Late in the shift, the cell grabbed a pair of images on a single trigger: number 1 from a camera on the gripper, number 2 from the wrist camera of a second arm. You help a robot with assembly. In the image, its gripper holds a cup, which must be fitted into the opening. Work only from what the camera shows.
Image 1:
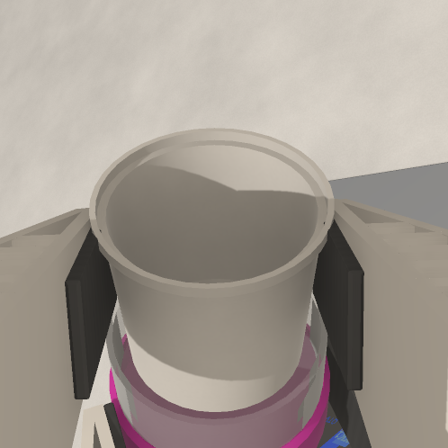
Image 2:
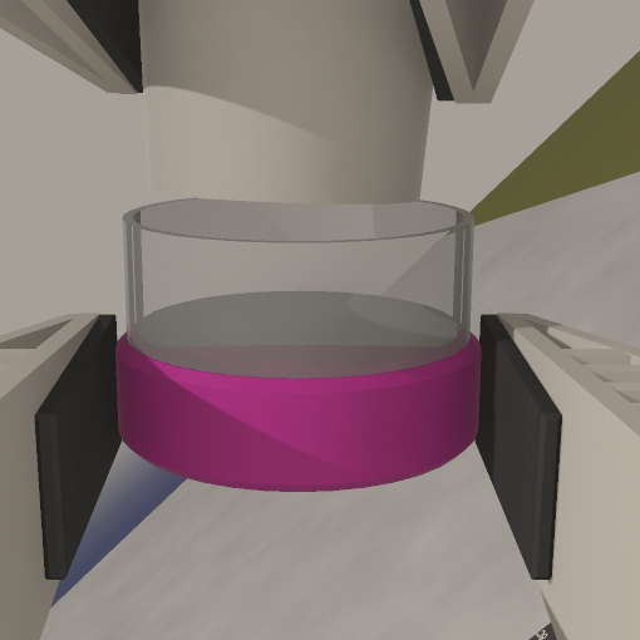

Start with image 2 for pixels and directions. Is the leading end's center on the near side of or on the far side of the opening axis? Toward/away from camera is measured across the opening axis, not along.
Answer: Near side
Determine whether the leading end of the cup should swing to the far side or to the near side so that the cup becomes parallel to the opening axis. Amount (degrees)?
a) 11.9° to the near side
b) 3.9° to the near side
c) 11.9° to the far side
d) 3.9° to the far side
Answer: d
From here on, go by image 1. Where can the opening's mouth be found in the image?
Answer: [216, 326]
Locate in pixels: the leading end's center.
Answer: [216, 340]
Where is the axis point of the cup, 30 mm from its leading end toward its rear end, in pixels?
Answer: [212, 224]
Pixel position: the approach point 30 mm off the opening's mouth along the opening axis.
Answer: [210, 222]
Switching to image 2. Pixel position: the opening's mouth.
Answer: [298, 214]
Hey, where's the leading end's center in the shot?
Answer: [284, 194]
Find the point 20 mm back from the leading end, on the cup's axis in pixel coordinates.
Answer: [289, 24]
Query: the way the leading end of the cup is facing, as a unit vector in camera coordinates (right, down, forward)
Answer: [-0.04, 0.98, 0.18]
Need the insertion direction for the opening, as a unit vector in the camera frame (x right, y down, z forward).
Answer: [0.00, 0.97, 0.25]
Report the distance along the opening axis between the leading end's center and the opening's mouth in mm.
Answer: 3.2 mm
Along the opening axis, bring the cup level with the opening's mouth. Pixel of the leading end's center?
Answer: [284, 220]
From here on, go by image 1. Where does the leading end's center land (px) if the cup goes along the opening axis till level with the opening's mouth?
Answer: [216, 349]
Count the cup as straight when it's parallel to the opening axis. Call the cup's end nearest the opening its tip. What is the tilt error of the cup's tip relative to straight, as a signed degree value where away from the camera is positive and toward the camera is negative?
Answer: -4.3°
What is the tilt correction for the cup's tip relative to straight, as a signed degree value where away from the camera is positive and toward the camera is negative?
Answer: +4.3°
